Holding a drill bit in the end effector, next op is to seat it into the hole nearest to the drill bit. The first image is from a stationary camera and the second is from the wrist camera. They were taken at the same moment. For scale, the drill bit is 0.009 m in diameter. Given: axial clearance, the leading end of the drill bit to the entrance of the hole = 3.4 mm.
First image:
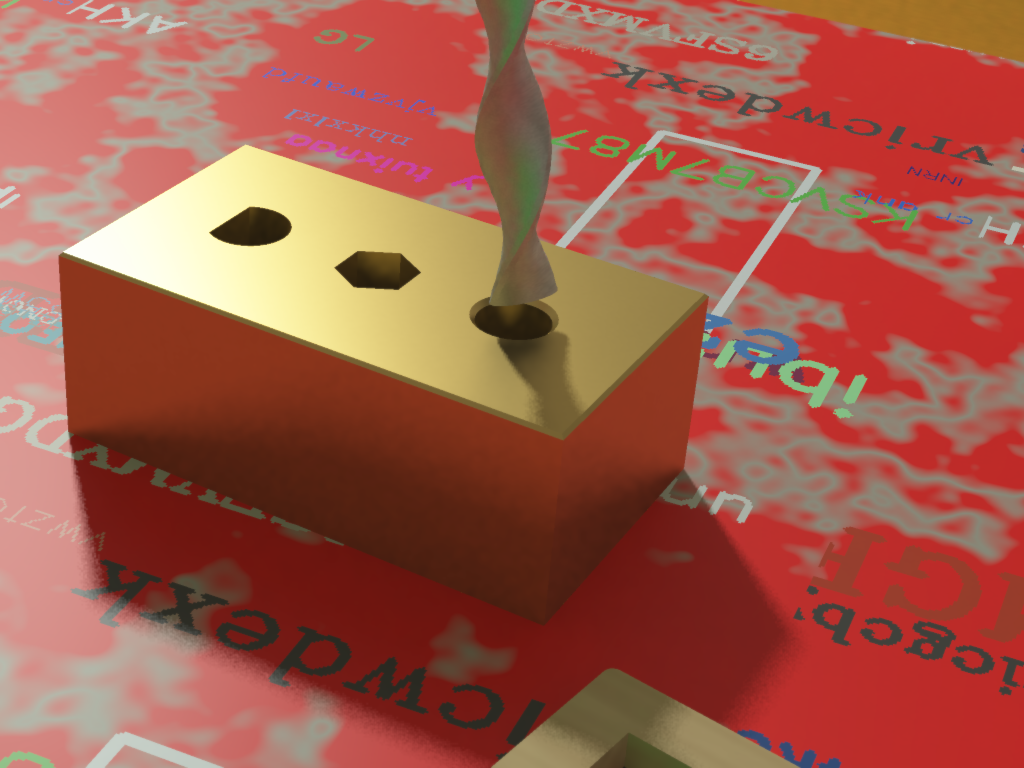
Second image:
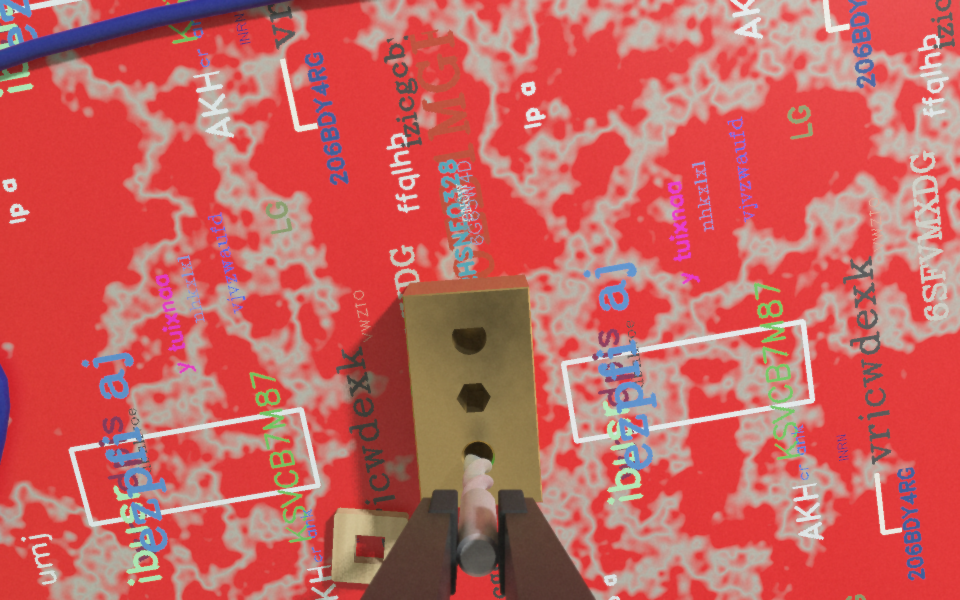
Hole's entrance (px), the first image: x=514, y=316
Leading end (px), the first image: x=523, y=296
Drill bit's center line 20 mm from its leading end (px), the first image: x=513, y=139
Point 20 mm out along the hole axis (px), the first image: x=526, y=169
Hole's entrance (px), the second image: x=478, y=456
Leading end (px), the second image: x=477, y=463
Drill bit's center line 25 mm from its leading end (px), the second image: x=477, y=481
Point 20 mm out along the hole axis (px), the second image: x=477, y=480
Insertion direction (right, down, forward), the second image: [0.00, -0.17, 0.99]
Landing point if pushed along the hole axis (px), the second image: x=477, y=459
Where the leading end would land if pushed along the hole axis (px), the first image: x=521, y=320
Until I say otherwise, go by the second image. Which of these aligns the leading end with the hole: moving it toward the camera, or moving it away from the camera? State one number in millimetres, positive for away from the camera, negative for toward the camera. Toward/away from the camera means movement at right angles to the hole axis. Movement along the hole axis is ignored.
-1.2
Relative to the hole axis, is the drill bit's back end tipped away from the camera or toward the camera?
Toward
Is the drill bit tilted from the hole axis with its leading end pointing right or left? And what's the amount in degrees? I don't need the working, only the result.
0 degrees
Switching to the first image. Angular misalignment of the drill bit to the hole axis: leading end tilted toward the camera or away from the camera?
Toward
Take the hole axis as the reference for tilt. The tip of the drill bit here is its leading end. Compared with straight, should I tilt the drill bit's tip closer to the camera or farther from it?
Farther from the camera.
